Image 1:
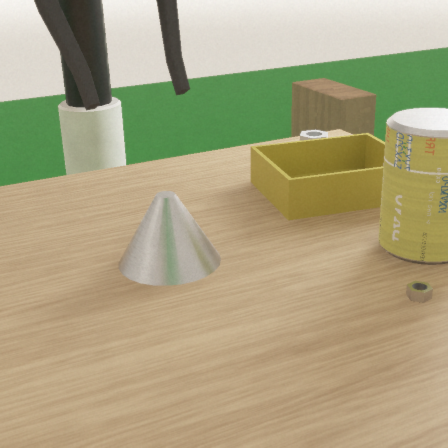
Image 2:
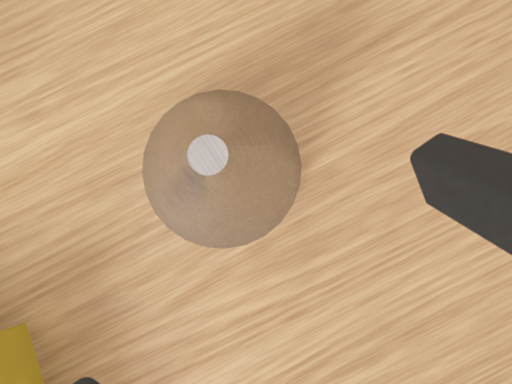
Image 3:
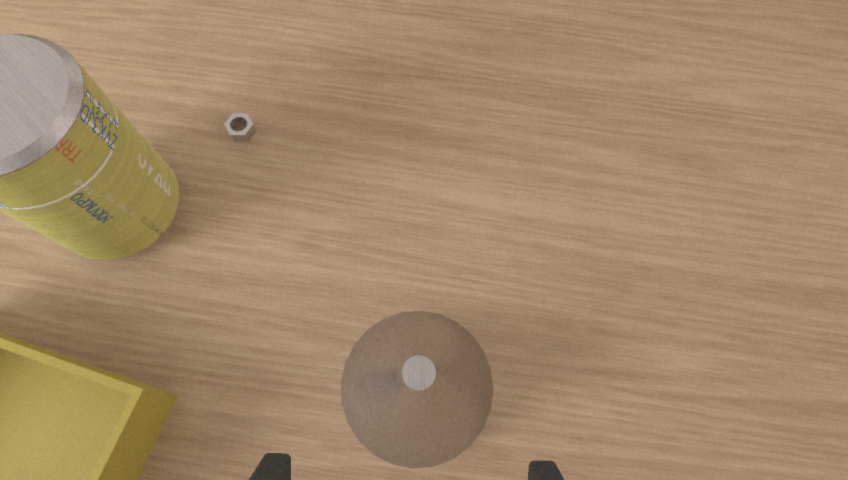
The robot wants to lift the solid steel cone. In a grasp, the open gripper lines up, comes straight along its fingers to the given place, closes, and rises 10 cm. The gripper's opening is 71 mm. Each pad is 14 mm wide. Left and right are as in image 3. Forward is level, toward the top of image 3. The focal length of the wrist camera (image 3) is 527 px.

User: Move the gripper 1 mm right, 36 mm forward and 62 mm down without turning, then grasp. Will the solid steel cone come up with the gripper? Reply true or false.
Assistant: false

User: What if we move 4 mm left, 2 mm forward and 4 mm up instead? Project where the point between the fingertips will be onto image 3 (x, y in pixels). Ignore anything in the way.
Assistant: (397, 470)

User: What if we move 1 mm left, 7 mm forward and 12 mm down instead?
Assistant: (407, 452)

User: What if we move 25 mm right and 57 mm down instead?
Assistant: (473, 468)

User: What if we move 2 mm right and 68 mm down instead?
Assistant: (415, 468)
